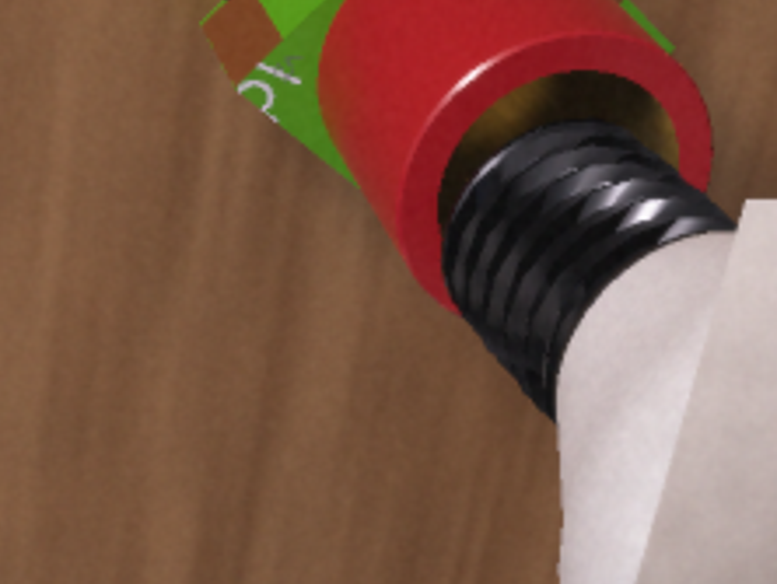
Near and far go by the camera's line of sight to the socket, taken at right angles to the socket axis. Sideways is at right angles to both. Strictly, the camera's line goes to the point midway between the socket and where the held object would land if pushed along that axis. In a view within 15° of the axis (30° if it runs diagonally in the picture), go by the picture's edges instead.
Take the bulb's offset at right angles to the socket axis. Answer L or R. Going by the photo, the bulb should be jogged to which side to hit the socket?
R
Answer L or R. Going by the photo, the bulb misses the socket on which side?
L
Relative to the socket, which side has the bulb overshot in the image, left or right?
Left
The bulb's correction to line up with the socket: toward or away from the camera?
Toward
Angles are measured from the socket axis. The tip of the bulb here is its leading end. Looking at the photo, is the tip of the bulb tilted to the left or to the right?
To the left.
